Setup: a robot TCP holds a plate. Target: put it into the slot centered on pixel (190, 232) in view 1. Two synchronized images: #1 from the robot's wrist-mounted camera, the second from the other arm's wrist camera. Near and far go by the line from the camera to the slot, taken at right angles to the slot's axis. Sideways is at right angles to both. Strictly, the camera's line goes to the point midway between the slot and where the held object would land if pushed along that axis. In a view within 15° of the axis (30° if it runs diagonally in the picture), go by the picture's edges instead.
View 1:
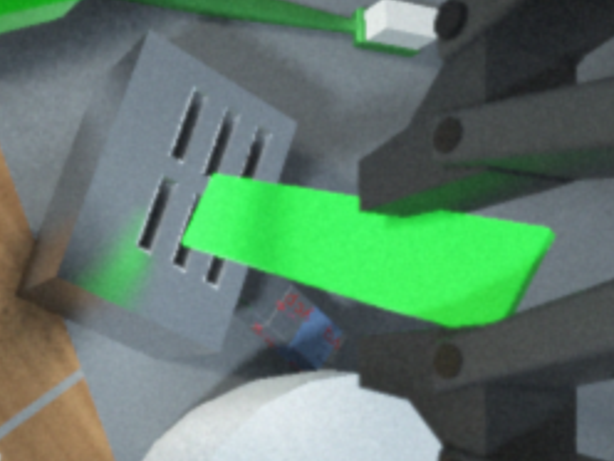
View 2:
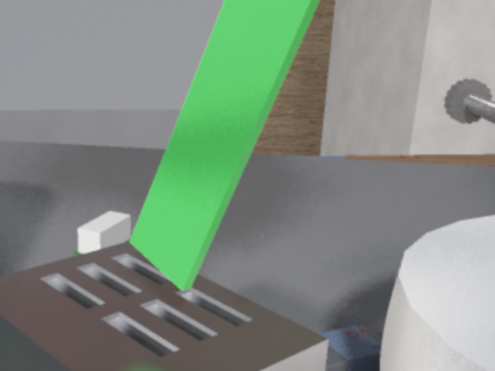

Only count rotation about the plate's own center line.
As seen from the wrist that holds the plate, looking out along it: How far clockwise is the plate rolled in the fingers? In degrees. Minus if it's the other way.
18

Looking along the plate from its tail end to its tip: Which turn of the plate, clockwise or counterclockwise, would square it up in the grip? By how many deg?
18° counterclockwise

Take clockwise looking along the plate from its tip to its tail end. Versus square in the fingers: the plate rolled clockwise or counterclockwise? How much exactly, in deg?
18° counterclockwise
